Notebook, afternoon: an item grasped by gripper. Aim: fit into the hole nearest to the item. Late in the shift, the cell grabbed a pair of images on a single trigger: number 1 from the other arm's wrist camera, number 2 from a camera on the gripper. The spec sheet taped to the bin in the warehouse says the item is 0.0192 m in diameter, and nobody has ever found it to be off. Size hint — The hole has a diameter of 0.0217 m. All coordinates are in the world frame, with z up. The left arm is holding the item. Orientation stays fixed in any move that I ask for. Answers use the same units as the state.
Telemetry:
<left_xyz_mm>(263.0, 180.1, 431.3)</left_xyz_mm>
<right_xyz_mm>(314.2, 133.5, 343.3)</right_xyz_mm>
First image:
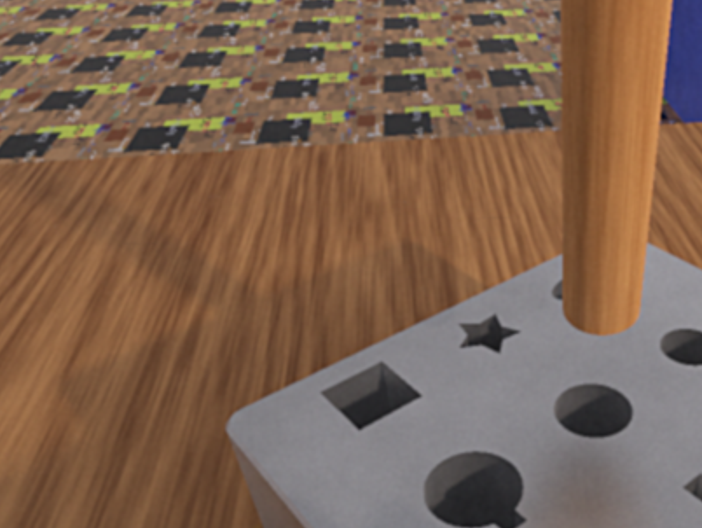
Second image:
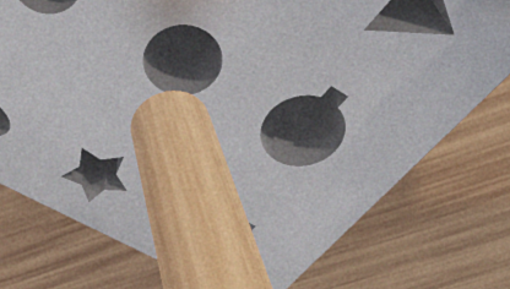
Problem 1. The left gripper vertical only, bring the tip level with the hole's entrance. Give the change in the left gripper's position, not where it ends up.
(0.0, 0.0, -29.3)
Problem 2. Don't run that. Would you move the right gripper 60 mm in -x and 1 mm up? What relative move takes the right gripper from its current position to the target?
(-60.0, 0.0, 1.0)
